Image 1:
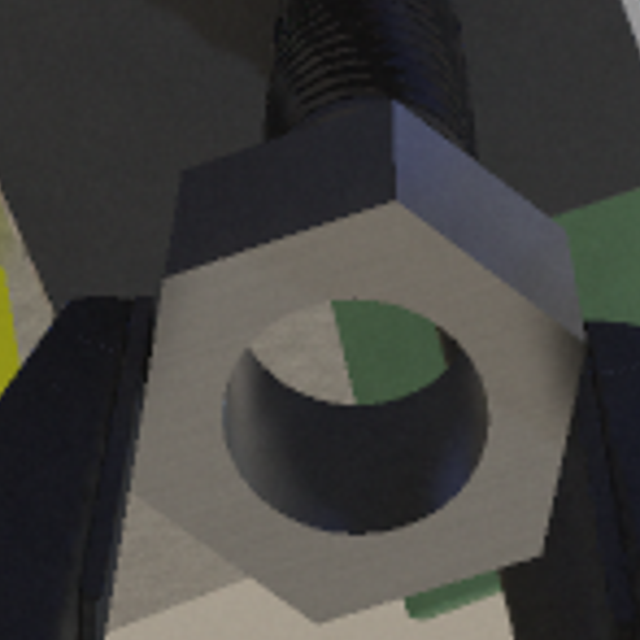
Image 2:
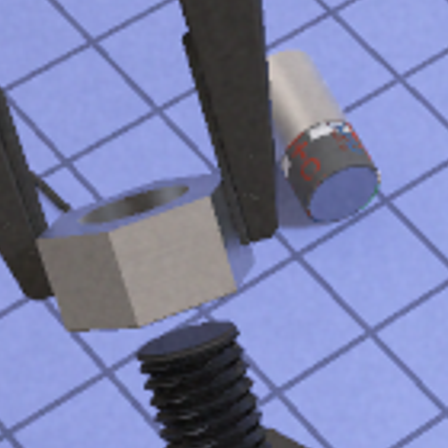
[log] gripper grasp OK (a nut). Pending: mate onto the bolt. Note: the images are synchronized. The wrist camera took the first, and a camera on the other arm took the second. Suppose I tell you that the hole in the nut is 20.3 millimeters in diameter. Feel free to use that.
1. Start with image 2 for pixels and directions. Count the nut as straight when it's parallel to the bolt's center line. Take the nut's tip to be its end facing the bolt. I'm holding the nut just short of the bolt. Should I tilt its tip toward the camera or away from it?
Toward the camera.
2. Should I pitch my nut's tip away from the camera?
No.
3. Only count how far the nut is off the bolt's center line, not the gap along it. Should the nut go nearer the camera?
No
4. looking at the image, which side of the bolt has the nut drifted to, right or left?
left
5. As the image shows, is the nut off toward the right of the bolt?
No
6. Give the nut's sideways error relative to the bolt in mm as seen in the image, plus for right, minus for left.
-2 mm
